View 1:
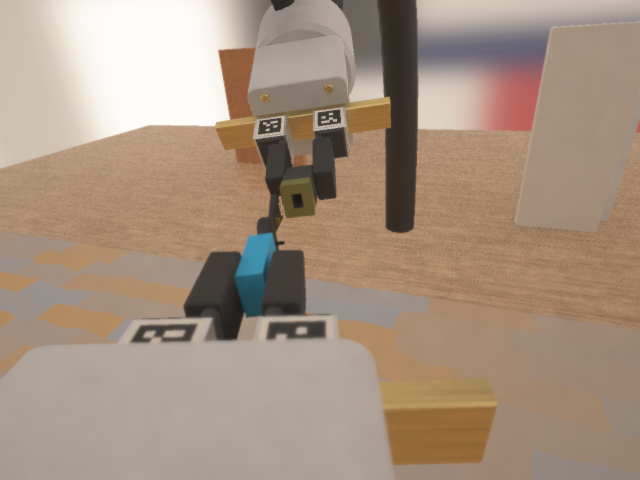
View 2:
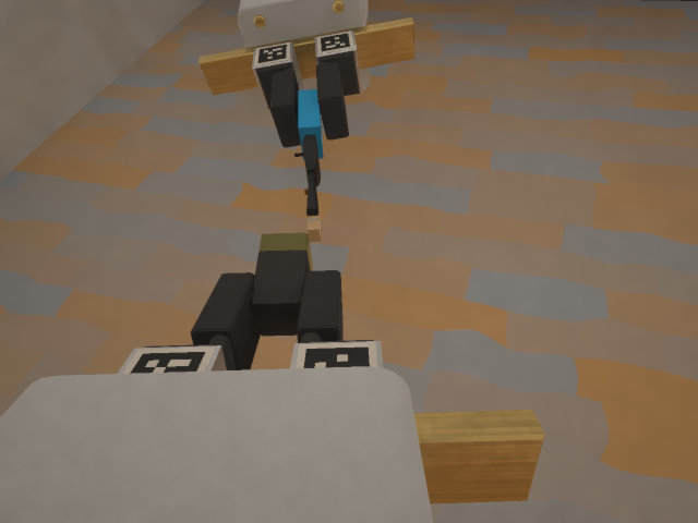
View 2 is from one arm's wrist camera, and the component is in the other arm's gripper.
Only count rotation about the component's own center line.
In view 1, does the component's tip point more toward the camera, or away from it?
away

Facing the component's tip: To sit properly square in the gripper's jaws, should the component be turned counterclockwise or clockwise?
counterclockwise
